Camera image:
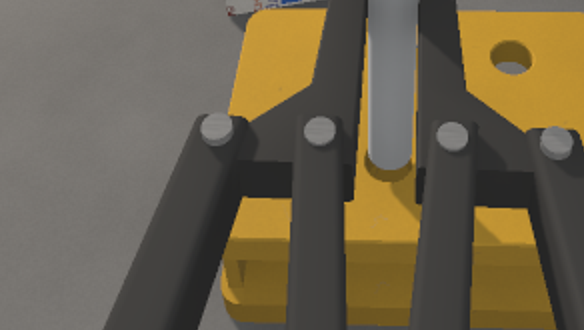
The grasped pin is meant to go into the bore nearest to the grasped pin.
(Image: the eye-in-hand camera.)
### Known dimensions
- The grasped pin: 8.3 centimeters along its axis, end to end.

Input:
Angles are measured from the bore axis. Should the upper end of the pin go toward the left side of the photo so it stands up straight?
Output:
Yes
